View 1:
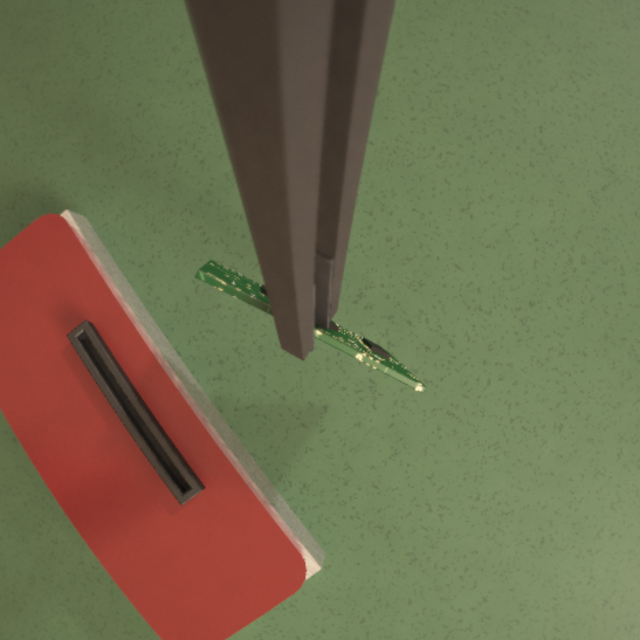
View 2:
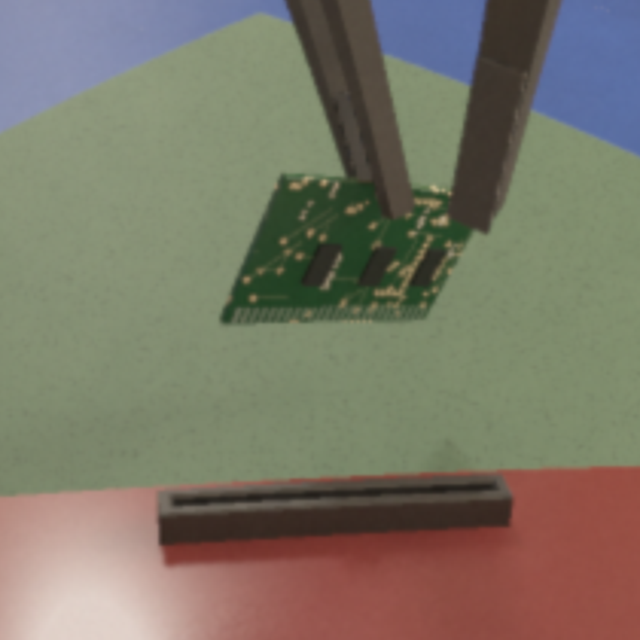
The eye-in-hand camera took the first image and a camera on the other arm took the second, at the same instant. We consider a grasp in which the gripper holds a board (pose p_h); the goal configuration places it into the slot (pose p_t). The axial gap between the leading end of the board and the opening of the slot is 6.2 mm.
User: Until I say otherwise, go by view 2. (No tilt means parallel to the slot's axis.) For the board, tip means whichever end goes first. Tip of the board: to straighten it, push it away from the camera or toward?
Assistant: Toward

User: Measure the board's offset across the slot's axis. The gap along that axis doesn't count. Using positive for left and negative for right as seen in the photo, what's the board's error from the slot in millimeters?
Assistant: +3 mm

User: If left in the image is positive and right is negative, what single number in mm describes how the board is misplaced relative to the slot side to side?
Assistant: +3 mm

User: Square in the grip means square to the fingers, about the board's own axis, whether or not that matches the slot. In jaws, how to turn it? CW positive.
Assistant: +13°

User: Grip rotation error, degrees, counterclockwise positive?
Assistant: +13°

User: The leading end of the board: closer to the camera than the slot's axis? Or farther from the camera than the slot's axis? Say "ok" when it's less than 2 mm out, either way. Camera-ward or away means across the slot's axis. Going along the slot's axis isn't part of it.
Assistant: farther

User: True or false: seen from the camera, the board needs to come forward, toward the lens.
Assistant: True

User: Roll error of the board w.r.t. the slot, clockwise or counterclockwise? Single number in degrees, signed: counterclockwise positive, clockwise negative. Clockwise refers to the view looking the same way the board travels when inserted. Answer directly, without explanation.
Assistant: 27

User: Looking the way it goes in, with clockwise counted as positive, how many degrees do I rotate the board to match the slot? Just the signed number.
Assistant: +27

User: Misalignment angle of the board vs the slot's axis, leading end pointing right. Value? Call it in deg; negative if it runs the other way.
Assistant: -21

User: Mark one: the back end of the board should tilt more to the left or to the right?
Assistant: left
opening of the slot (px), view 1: (129, 410)
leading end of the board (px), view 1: (300, 308)
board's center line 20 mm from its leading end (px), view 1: (309, 322)
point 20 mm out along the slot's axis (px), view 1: (104, 408)
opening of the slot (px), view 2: (336, 491)
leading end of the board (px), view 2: (328, 320)
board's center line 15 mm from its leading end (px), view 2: (358, 260)
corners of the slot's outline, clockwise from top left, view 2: (171, 496), (492, 480), (496, 489), (171, 505)
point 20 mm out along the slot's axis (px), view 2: (341, 382)
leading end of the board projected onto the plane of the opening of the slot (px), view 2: (327, 347)
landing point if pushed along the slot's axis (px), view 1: (299, 313)

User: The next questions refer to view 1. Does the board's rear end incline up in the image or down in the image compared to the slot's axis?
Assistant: down

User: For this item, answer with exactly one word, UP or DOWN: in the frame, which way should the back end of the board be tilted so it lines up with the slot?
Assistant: UP
